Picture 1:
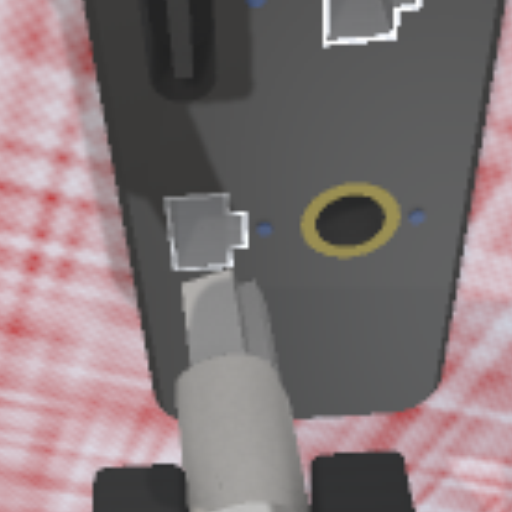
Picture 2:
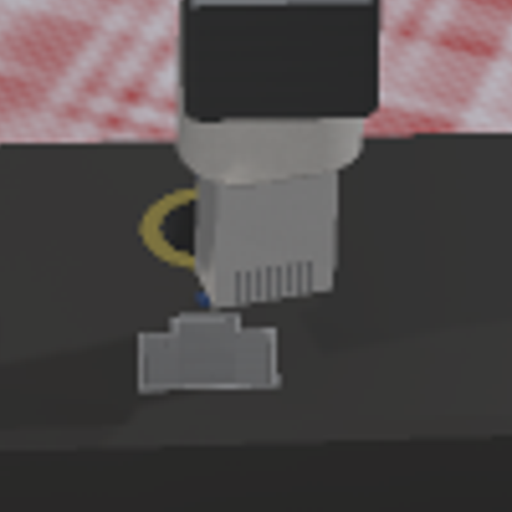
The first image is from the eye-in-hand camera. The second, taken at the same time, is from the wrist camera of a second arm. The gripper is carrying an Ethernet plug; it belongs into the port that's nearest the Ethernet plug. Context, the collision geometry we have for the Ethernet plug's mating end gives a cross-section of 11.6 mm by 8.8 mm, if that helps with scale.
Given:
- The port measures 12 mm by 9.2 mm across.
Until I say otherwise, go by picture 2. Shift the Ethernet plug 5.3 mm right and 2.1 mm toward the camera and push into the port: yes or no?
No. That move goes the wrong way. Tilt the Ethernet plug's back end 4° toward the camera, pivoting on its leading end. Turn it 15° clockwise, as seen from its back end. Move the Ethernet plug 5.3 mm left and 2.1 mm toward the camera. Then push it straight in.
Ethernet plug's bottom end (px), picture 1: (220, 302)
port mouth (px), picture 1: (199, 233)
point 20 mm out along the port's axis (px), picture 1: (204, 347)
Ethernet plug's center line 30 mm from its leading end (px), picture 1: (249, 504)
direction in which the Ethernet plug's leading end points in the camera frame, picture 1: [-0.07, -0.76, 0.65]
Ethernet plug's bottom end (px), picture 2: (263, 280)
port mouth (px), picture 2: (207, 359)
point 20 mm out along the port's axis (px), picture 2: (205, 192)
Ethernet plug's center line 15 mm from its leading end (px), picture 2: (268, 147)
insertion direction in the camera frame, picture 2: [-0.02, 0.87, 0.50]
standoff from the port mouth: 7.7 mm
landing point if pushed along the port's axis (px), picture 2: (263, 343)
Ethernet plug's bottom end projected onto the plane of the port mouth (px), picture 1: (217, 261)

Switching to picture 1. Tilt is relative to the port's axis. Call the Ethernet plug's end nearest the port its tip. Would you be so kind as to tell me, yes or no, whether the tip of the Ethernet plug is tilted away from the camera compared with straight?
No

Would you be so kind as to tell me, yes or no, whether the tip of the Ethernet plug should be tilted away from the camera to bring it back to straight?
Yes
